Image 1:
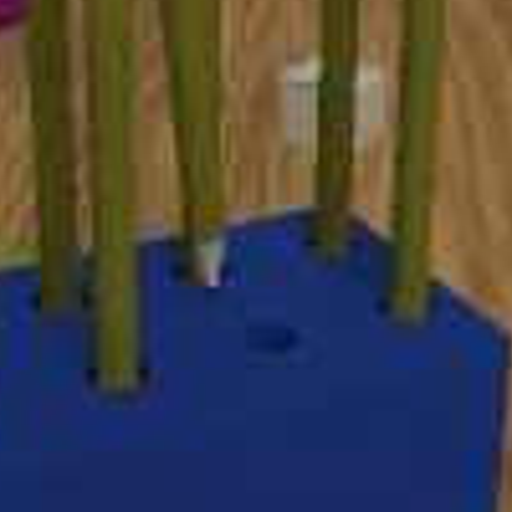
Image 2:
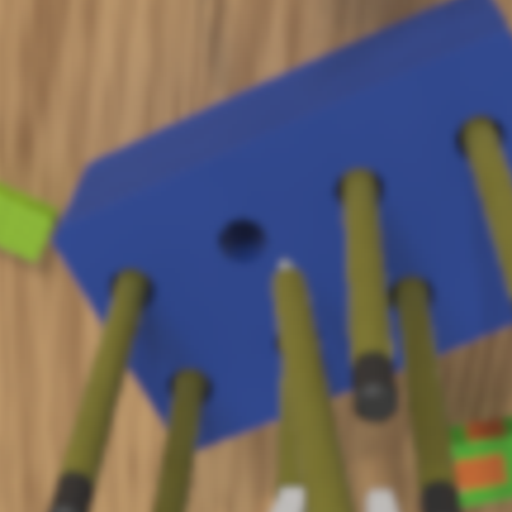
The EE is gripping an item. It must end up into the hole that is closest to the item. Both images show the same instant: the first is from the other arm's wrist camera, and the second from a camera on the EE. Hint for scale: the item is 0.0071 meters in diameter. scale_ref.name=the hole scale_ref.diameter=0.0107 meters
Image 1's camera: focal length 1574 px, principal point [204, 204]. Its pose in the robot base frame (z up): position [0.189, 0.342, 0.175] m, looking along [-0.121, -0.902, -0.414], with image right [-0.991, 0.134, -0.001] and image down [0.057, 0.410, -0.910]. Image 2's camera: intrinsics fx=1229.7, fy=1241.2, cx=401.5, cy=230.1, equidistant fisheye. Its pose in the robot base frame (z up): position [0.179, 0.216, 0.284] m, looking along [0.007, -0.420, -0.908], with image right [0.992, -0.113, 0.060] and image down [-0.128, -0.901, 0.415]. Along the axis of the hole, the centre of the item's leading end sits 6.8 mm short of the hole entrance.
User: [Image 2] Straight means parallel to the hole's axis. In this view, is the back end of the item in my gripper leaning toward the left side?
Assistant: No
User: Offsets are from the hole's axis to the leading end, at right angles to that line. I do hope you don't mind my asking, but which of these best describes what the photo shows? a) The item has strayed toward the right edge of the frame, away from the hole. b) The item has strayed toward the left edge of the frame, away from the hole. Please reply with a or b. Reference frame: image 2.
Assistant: a
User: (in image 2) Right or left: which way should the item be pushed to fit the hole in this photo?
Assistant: It should be pushed to the left.
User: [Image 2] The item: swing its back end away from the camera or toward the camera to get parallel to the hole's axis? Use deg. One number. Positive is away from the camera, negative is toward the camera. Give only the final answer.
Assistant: 4
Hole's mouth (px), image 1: [267, 338]
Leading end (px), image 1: [214, 300]
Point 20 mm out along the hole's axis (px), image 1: [269, 234]
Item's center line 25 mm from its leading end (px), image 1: [200, 172]
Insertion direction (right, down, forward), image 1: [0.00, 0.91, 0.41]
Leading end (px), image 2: [284, 258]
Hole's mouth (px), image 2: [242, 241]
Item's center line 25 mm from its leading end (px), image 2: [293, 306]
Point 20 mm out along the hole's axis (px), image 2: [237, 283]
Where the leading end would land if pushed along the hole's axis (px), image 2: [285, 244]
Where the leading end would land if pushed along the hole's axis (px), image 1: [214, 335]
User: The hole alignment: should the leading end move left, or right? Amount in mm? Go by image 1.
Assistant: Right, 9.4 mm
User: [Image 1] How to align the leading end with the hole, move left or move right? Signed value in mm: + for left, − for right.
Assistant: -9.4
